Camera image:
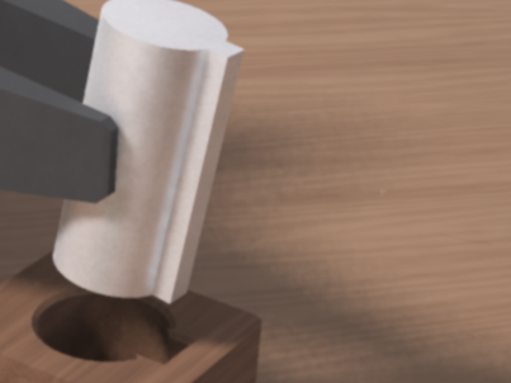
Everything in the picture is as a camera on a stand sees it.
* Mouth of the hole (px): (104, 323)
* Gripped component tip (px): (112, 265)
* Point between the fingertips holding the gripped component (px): (152, 138)
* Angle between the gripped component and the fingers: 97 degrees
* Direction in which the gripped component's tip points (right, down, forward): [-0.22, 0.87, 0.45]
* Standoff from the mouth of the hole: 13 mm
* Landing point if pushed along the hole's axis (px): (109, 323)
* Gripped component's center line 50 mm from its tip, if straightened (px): (126, 17)
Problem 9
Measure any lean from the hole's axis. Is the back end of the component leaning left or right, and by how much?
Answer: Right, 8°
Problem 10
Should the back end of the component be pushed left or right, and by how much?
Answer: Left, 8°
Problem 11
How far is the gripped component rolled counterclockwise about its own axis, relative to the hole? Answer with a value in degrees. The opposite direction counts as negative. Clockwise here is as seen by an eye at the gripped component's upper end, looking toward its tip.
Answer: 0
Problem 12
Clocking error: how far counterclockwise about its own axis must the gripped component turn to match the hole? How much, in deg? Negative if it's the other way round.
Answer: 0
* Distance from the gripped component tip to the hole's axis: 1 mm
